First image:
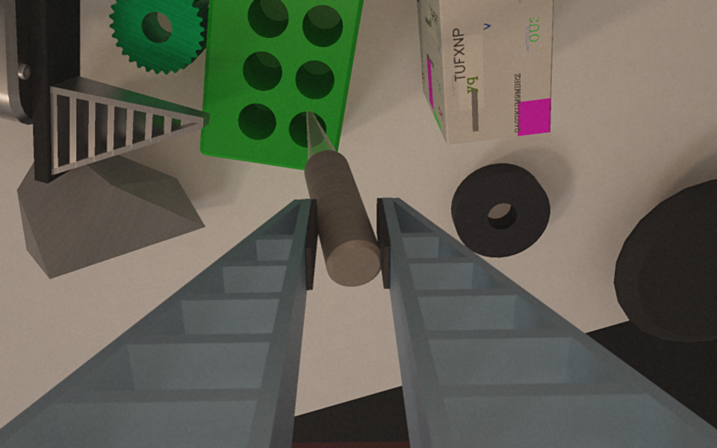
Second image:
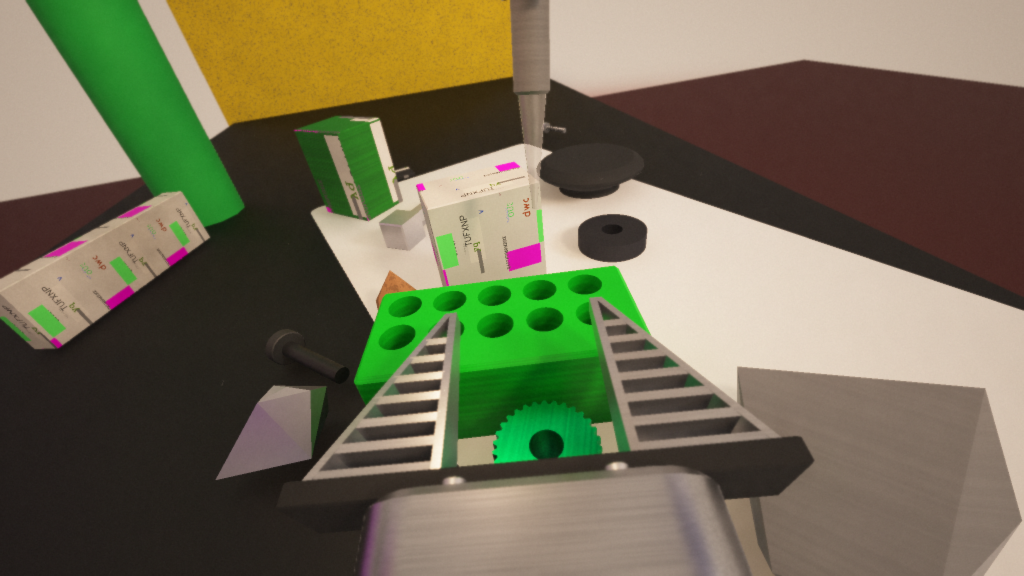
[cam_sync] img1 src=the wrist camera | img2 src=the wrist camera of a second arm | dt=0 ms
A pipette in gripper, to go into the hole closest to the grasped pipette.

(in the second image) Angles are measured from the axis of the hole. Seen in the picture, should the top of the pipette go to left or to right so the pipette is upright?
left

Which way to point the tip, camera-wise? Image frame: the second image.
Away from the camera.

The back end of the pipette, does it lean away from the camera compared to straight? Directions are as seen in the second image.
Yes

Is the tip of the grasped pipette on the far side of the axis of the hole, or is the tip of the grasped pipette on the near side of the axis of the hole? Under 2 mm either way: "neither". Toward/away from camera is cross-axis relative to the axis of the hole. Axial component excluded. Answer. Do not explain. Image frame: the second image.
neither

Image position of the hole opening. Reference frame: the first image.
x=314, y=80

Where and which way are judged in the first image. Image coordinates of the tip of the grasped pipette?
x=309, y=112

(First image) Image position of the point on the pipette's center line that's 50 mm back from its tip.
x=332, y=190

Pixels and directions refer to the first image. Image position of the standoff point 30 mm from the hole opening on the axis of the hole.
x=311, y=102

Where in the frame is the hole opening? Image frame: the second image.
x=539, y=289

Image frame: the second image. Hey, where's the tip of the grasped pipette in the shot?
x=534, y=208

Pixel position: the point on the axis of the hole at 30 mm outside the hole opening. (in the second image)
x=533, y=227

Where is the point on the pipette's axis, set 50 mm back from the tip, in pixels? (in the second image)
x=530, y=54

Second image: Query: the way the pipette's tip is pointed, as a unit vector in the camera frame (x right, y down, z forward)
[0.05, 0.90, 0.43]

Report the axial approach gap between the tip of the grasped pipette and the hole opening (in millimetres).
37.8 mm

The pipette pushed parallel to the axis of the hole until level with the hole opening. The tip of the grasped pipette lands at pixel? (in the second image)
x=542, y=289

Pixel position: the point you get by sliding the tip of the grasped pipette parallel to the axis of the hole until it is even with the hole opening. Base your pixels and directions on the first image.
x=313, y=82
